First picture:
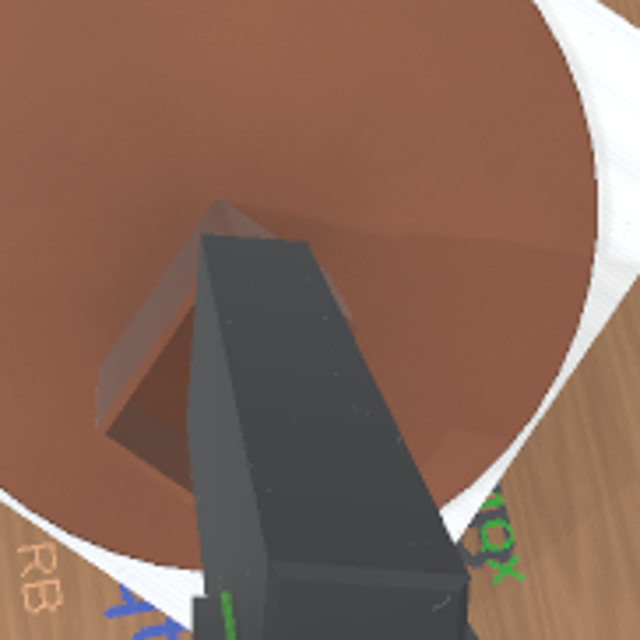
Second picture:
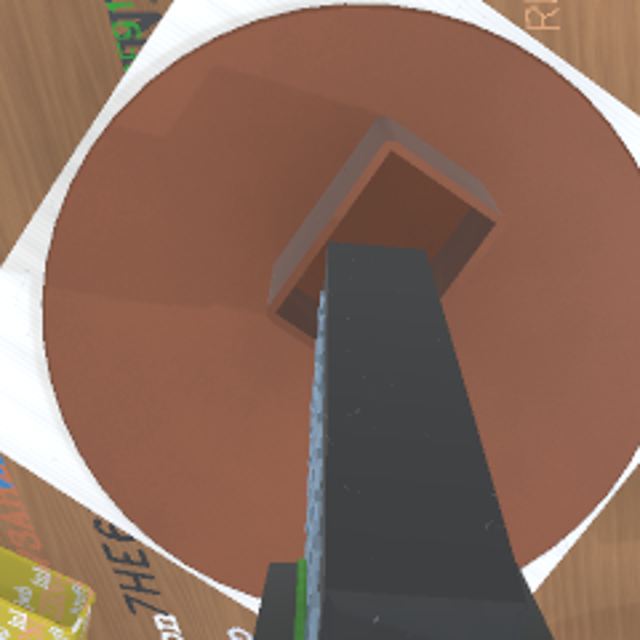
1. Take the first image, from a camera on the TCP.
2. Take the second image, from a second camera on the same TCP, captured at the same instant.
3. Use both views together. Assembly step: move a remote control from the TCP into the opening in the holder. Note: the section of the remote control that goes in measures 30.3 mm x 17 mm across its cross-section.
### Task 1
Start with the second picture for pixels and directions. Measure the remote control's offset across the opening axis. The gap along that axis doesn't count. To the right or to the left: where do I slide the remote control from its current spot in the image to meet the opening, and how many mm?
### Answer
To the right, 2.9 mm
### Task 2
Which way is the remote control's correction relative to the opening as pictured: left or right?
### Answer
Right
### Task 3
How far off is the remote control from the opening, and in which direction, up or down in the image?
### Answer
9.6 mm down
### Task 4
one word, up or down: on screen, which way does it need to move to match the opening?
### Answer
up
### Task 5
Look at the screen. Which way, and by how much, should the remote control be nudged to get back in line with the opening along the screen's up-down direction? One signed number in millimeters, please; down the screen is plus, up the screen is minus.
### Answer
-9.6 mm
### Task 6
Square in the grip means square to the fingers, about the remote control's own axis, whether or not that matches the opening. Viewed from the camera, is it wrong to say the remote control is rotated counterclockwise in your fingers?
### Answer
Yes
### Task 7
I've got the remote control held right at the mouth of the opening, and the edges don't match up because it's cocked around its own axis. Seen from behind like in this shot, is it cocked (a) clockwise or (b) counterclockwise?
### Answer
b
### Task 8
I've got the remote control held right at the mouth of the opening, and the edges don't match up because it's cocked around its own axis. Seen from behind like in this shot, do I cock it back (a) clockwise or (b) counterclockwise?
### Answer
a
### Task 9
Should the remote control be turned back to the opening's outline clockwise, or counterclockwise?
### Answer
clockwise
